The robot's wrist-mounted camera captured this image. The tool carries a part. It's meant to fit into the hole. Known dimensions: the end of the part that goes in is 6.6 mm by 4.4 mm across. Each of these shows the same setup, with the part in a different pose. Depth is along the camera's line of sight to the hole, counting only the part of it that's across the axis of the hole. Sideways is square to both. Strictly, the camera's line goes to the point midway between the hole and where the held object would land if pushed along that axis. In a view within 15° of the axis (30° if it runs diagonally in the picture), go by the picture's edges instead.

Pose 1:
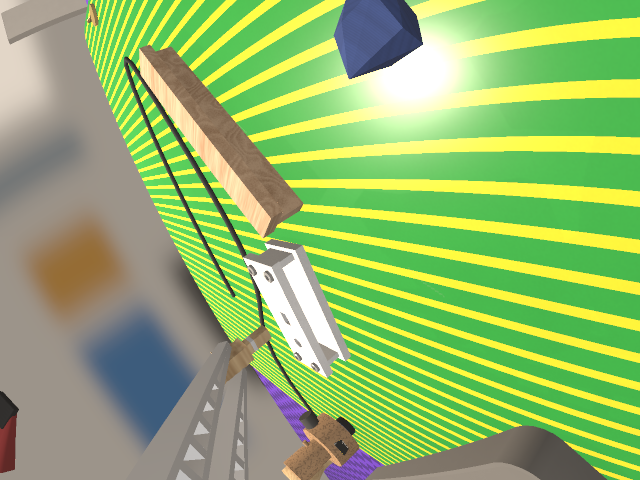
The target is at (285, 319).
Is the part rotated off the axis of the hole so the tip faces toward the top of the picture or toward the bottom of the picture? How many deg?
up, 2 degrees

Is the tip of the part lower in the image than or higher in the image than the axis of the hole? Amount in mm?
higher, 0.7 mm

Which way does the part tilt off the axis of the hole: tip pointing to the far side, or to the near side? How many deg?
far side, 1 degree
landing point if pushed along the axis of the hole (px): (283, 318)

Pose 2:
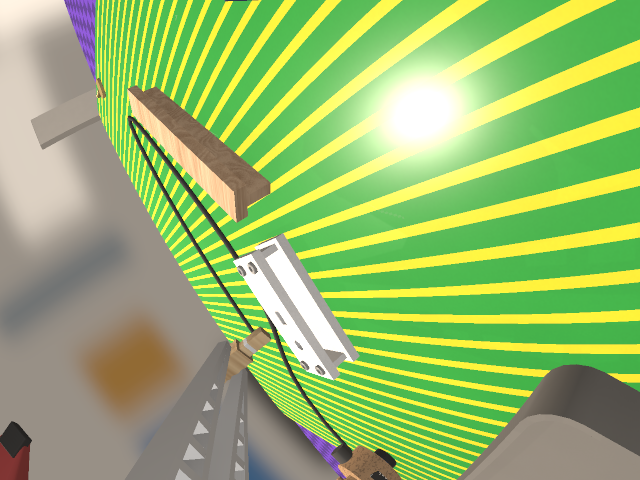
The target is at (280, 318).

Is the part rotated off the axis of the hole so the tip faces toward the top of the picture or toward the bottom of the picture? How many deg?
up, 1 degree

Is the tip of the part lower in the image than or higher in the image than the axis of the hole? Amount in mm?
lower, 1.1 mm

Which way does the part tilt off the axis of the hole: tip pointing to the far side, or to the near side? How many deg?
near side, 32 degrees
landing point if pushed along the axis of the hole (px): (283, 319)

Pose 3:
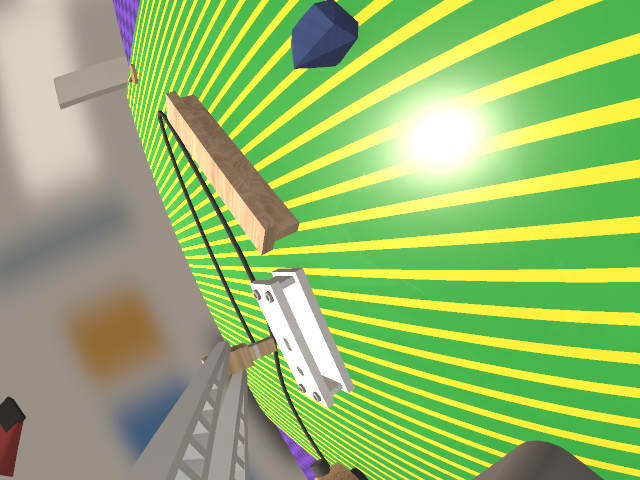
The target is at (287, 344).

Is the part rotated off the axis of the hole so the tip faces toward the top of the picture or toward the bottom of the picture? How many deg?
down, 7 degrees

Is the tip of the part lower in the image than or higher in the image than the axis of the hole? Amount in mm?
higher, 3.9 mm
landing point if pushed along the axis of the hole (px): (283, 337)

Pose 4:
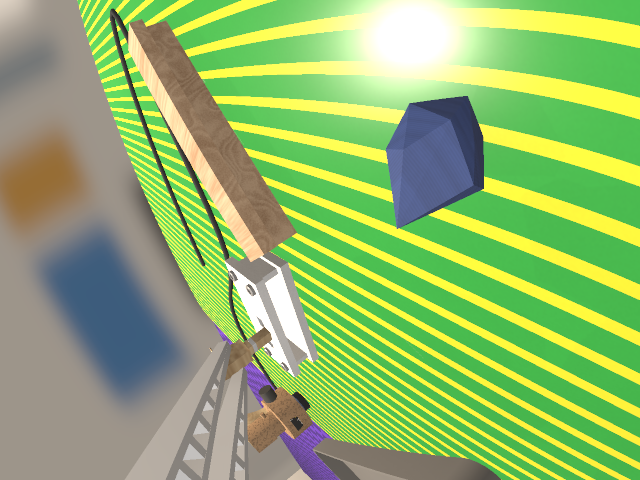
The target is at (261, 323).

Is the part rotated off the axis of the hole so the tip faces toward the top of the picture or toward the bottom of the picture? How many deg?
0 degrees

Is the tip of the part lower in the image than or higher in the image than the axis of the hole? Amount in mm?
lower, 5.7 mm

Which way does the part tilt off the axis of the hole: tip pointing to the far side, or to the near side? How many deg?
0 degrees
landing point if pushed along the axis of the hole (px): (270, 331)

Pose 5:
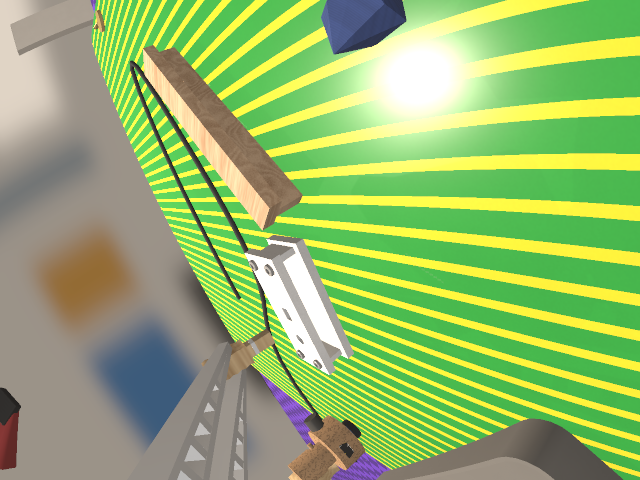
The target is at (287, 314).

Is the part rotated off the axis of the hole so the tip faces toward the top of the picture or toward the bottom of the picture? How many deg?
down, 4 degrees

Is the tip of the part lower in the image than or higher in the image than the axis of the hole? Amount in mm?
lower, 3.2 mm

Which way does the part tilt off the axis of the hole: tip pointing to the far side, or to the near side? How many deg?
near side, 5 degrees
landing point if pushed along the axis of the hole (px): (290, 320)

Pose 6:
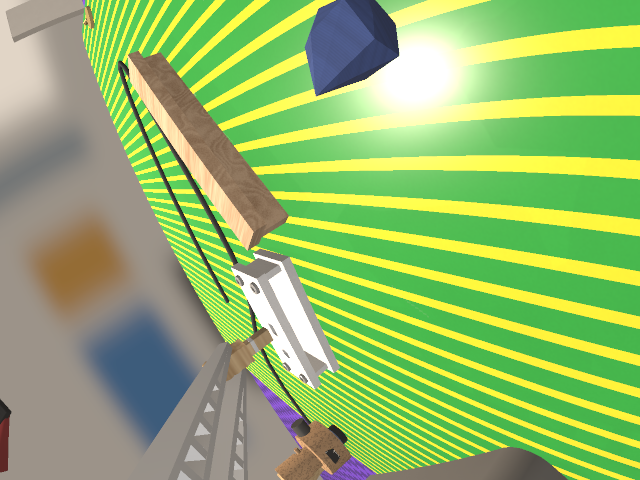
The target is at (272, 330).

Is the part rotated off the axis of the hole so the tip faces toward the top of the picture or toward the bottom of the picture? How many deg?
0 degrees

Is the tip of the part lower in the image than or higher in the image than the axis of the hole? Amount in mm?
0.0 mm

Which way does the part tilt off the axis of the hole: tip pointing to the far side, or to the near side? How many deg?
0 degrees
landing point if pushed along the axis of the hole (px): (272, 330)

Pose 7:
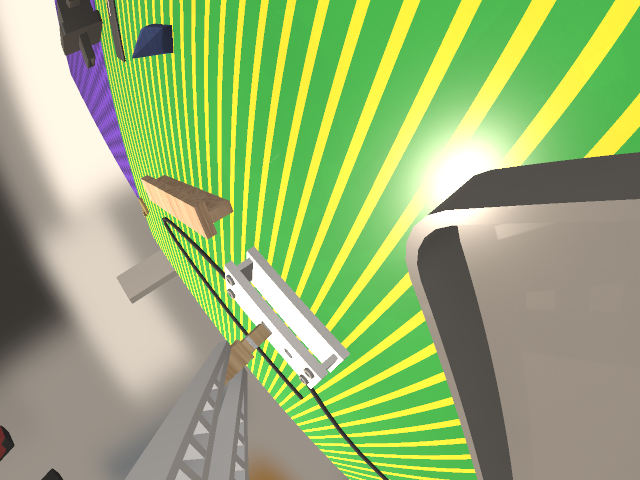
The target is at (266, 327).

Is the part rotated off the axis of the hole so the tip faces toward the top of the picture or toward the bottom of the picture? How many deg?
up, 7 degrees

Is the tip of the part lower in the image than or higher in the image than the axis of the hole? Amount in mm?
lower, 0.1 mm

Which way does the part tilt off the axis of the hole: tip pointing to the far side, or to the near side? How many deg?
near side, 4 degrees
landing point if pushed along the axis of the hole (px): (266, 327)

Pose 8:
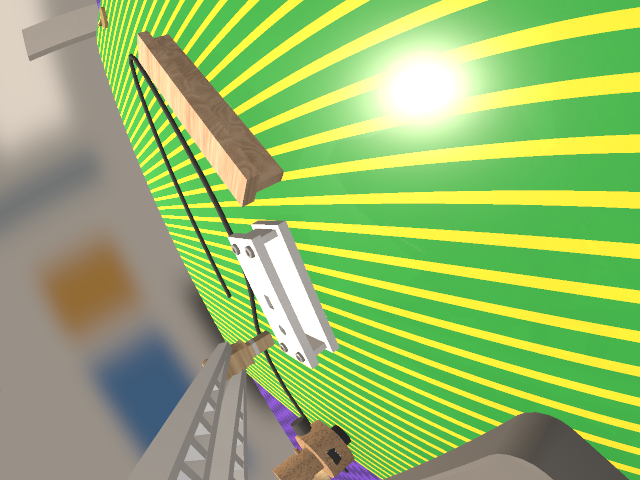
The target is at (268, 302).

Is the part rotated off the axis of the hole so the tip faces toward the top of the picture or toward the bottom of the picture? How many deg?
down, 3 degrees

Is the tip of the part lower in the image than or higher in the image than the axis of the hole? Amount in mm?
lower, 13.3 mm

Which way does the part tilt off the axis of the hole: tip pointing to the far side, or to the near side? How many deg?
far side, 1 degree
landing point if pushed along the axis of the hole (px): (280, 330)
